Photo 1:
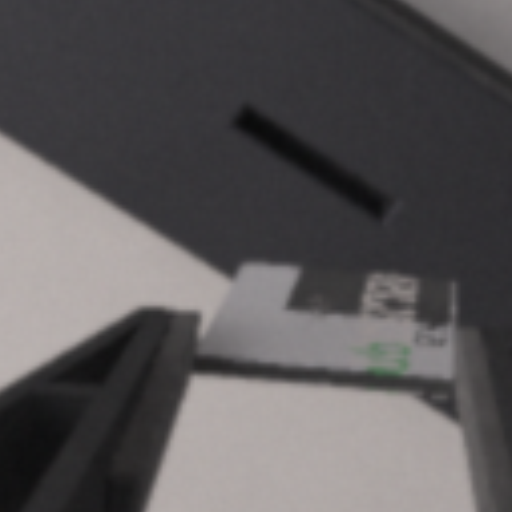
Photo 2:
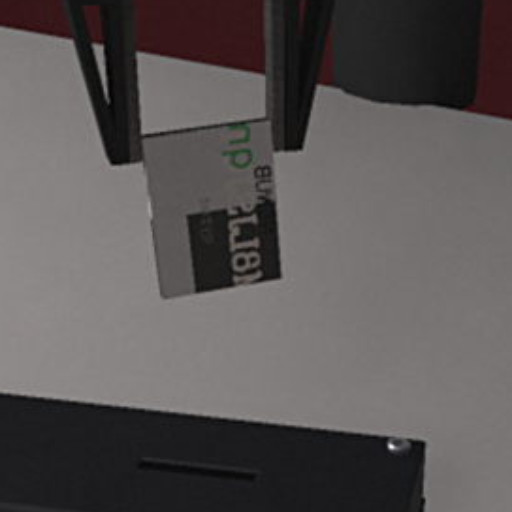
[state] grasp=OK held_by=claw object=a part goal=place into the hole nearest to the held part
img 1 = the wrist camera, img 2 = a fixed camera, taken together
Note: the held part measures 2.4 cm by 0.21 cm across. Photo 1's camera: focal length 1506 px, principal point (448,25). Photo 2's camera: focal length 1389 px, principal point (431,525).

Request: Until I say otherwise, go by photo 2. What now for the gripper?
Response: Swing the part's tail end 3° right, pivoting on its leading end. Twist it 29° clockwise, as seen from its tail end. Shift the part 7 mm left and 2 mm away from the camera. Then slide it straight in.

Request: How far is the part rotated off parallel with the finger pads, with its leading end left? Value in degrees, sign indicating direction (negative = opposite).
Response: -4

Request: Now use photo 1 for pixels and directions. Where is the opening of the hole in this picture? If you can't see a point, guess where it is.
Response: (315,164)

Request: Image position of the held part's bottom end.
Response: (349,280)

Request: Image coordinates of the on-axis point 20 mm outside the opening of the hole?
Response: (308,198)

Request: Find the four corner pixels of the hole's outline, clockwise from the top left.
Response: (246,105), (396,203), (383,222), (233,125)

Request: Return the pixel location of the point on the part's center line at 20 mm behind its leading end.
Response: (333,335)

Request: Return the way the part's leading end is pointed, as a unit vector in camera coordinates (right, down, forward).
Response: [0.01, -0.11, 0.99]

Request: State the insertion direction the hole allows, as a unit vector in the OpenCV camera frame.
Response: [-0.04, -0.13, 0.99]

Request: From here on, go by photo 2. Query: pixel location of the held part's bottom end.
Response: (222,287)

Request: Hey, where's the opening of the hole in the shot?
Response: (197,469)

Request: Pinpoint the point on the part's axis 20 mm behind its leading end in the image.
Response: (212,190)

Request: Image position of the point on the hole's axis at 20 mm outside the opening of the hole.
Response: (193,387)

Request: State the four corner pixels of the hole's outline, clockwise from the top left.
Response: (142,458), (257,471), (253,480), (137,466)

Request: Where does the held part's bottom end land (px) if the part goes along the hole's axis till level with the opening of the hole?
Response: (229,472)

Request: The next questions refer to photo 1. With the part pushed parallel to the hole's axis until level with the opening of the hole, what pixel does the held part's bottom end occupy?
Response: (356,190)
